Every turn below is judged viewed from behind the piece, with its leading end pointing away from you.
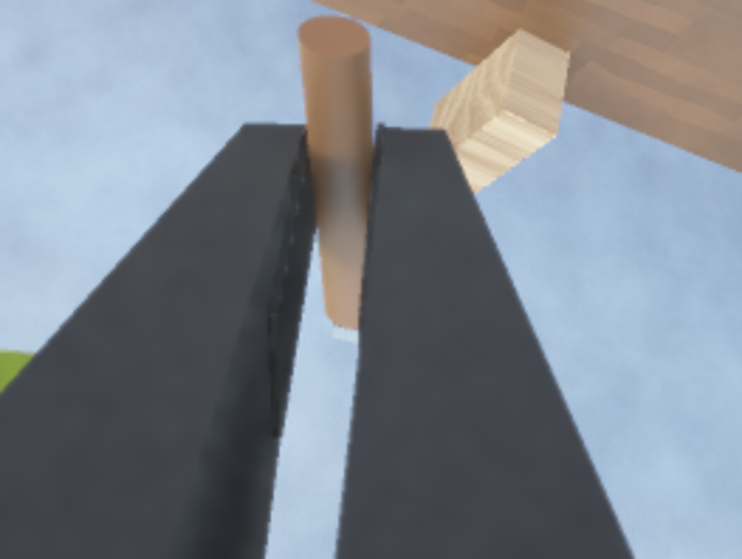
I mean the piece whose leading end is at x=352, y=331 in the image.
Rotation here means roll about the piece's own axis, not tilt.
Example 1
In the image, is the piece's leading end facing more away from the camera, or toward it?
away

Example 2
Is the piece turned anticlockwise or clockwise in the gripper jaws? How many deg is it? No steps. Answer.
clockwise, 10.0°
